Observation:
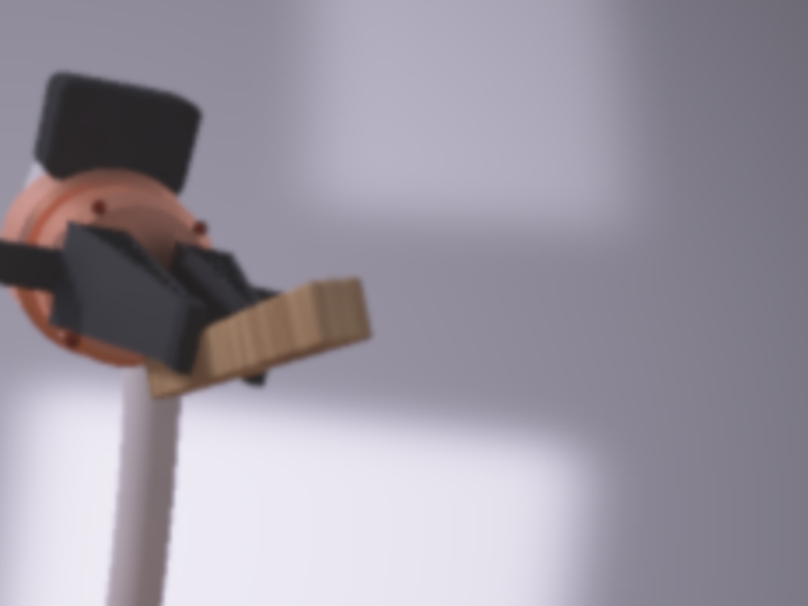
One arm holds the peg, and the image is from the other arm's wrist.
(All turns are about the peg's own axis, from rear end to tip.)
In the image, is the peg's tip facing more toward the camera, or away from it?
Toward

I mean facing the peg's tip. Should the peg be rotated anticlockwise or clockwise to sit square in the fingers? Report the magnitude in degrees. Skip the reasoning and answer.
Clockwise, 16.3°
